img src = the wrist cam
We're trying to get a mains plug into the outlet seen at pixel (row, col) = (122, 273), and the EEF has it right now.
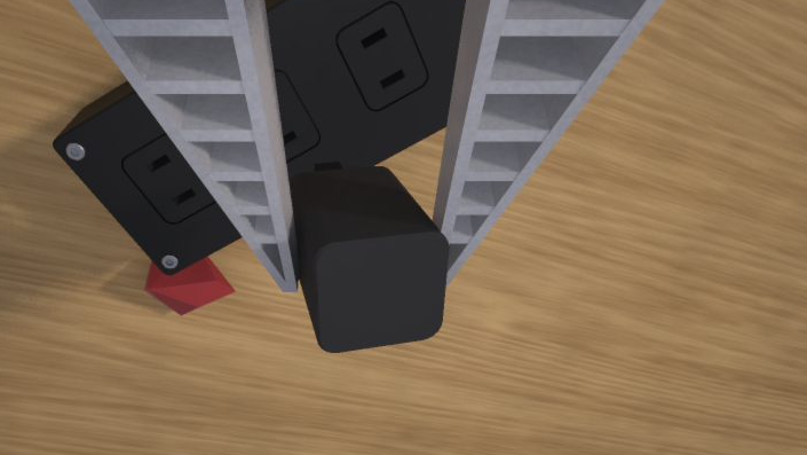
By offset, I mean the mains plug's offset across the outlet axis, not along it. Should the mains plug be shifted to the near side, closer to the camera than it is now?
Yes
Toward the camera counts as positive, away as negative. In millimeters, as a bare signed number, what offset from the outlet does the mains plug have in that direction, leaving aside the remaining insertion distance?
-8
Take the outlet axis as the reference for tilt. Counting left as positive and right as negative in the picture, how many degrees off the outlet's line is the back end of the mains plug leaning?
-6°
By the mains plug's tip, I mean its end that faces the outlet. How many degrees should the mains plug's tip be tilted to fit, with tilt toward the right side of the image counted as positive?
6°
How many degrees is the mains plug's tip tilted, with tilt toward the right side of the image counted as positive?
-6°
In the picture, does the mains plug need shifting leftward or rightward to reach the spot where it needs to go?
It needs shifting leftward.
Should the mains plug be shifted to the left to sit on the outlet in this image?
Yes
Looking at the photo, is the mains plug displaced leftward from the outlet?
No
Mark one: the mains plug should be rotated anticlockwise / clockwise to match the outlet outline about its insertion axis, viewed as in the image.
anticlockwise
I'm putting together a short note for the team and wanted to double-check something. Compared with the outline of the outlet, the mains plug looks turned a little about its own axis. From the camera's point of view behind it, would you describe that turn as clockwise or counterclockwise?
Clockwise
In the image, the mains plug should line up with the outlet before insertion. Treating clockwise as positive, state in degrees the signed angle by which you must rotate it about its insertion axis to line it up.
-27°
